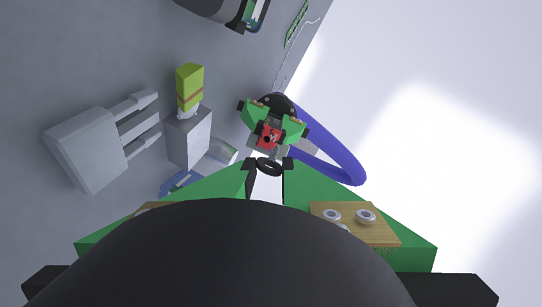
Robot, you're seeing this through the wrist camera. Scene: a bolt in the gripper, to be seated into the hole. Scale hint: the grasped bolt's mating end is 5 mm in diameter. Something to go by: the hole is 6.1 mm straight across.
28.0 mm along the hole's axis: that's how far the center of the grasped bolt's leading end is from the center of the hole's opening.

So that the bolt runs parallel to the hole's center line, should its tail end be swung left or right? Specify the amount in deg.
Right, 4.7°
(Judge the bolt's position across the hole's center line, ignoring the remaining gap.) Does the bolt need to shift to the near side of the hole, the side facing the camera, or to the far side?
far
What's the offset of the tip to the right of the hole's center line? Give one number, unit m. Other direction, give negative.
0.0085
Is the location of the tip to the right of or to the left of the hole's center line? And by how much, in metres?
Right, 0.0085 m
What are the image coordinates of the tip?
[276, 148]
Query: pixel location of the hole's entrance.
[266, 139]
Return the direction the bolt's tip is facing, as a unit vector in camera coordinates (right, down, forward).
[0.13, -0.30, 0.94]
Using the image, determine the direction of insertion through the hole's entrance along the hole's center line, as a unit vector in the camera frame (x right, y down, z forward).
[0.05, -0.32, 0.94]
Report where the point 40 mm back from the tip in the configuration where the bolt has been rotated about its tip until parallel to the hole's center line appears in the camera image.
[273, 171]
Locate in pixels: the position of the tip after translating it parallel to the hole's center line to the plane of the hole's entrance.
[277, 138]
